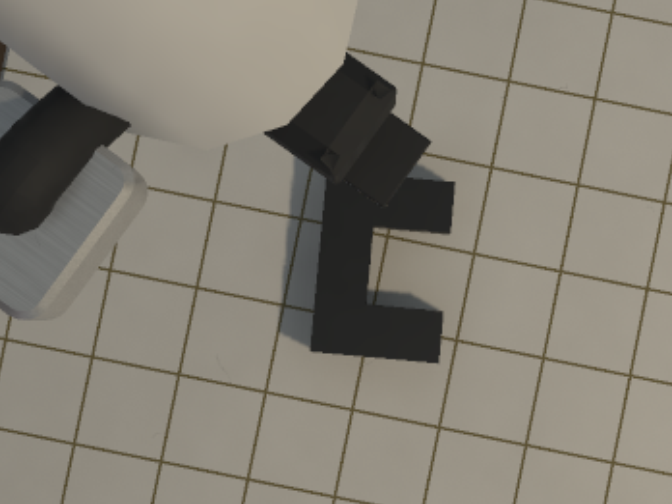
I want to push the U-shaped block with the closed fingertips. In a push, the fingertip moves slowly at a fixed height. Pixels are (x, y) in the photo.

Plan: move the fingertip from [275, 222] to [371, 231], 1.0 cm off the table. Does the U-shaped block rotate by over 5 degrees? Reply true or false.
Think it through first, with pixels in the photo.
In the photo, it goes mostly right.
The center of mass is at [373, 266].
The push's line passes above the center of mass.
Pushing right, above the center of mass, turns it clockwise.
Answer: true
